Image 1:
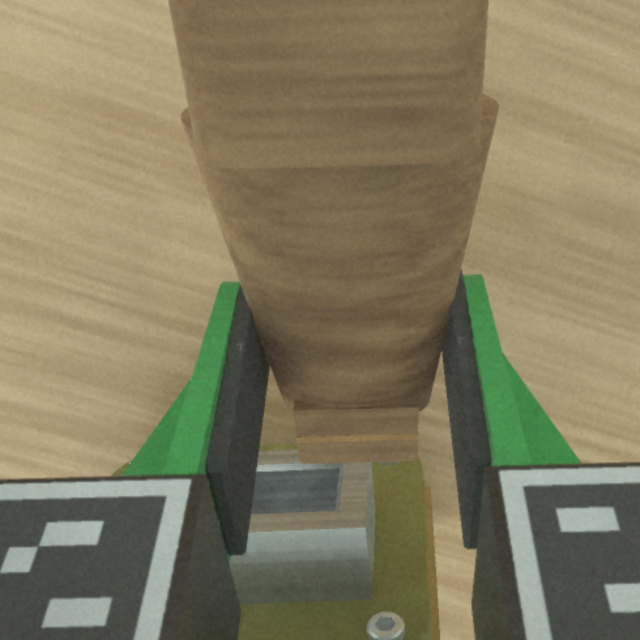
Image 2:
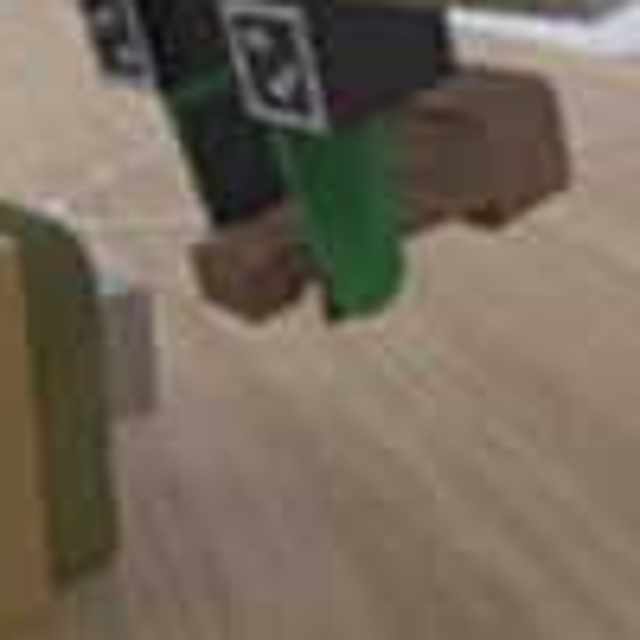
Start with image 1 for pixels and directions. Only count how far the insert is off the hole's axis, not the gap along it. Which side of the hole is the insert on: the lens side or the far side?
the lens side
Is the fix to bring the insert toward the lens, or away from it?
Away from the lens, 7.5 mm.
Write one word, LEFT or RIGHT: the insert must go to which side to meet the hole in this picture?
LEFT
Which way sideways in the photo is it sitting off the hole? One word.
right
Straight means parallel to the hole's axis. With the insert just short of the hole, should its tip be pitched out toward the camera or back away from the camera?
Out toward the camera
